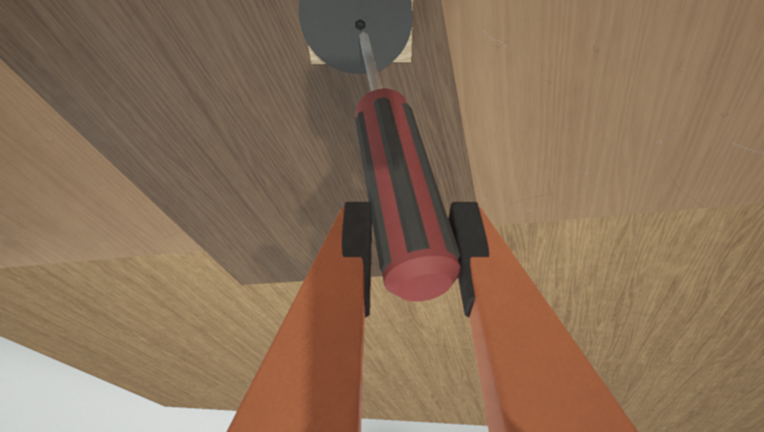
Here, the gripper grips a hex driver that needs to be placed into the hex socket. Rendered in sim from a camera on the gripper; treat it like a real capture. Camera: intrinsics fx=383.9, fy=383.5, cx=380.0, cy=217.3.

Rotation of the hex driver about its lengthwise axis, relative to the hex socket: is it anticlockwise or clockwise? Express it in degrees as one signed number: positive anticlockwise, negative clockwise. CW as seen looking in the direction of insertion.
-2
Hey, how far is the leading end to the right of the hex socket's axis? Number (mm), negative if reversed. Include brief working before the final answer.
Leading end at x=363, y=36, hex socket at x=360, y=25
Gap along the axis ≈ 10.9 mm
Pushed straight in, it lands at x=364, y=26
Its miss has a component of 4.3 px to the right
Scale that way ≈ 2.04 px/mm
Offset = 4.3 / 2.04 = 2.1 mm
Final answer: 2.1
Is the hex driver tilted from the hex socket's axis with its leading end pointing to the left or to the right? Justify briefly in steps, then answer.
Leading end at x=363, y=36
50 mm back along its center line: x=378, y=95
If it were straight, that would be at x=358, y=94
The difference has a component of 19.7 px to the right
At about 2.55 px/mm, that's 19.7 / 2.55 = 7.7 mm
Its tail end leans asin(7.7 / 50) = 9° that way, so its leading end points to the left
Final answer: Left
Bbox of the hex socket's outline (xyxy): [355, 19, 365, 30]
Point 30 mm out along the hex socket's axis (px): x=357, y=54
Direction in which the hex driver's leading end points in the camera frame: [-0.14, -0.76, 0.63]
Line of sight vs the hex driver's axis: 26 degrees
